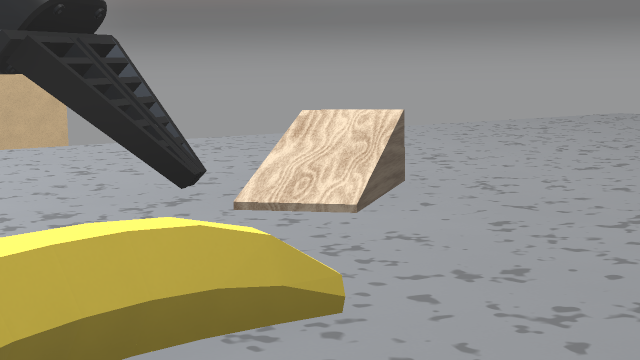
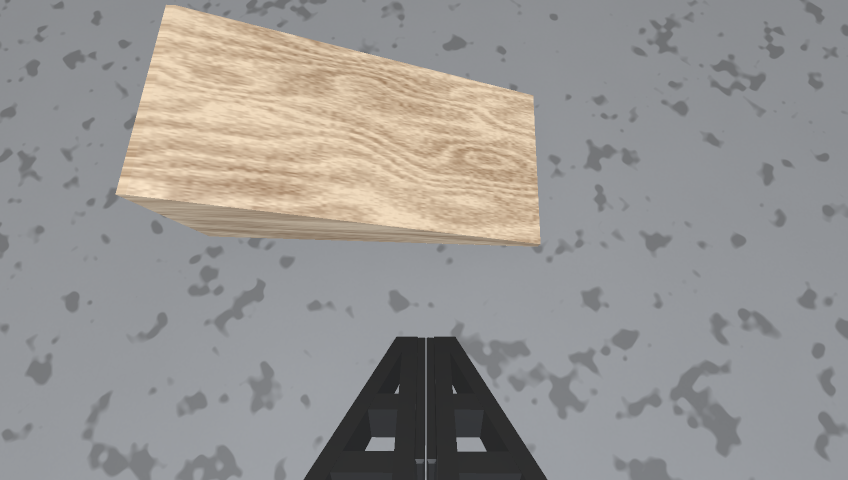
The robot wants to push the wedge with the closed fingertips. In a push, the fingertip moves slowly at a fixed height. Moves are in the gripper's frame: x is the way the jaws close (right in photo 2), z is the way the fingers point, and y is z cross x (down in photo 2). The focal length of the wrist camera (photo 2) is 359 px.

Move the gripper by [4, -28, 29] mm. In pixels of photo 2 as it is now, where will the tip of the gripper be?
[442, 191]

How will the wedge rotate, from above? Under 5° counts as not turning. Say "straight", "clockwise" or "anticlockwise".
anticlockwise
